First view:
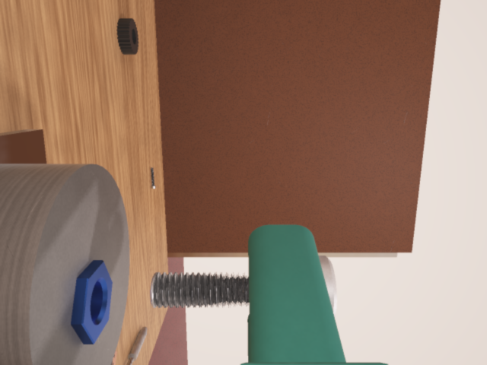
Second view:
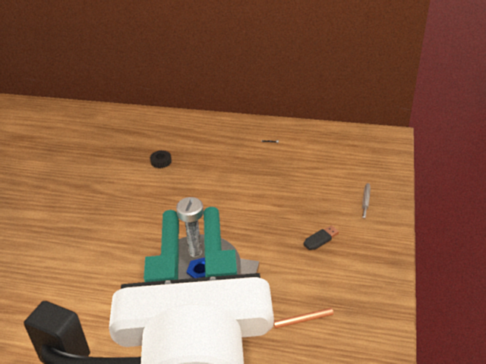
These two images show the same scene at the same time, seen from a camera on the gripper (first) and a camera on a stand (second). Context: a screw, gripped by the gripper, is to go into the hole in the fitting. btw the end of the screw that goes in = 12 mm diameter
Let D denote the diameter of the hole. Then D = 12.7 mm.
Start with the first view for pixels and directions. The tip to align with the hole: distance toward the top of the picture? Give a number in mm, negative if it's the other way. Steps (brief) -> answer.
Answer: Tip at [154, 289], hole at [99, 300]
Gap along the axis ≈ 18.2 mm
Pushed straight in, it lands at [100, 289]
Its miss has a component of 11.1 px toward the top of the picture
Scale that way ≈ 3.13 px/mm
Offset = 11.1 / 3.13 = 3.5 mm
Answer: -3.5

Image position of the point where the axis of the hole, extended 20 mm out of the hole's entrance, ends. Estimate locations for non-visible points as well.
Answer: [159, 300]

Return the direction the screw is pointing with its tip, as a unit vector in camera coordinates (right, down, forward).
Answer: [-1.00, 0.00, 0.00]

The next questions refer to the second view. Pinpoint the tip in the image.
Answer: [195, 252]

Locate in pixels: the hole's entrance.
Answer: [200, 267]

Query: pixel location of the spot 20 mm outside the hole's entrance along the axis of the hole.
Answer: [198, 252]

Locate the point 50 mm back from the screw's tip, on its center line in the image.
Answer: [190, 212]

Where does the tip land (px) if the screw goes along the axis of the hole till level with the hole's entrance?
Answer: [197, 265]

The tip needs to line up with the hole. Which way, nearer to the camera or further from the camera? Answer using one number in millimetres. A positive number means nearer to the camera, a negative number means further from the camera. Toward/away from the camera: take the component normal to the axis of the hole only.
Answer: 2.5

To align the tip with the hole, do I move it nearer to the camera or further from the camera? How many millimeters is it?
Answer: nearer, 2.5 mm
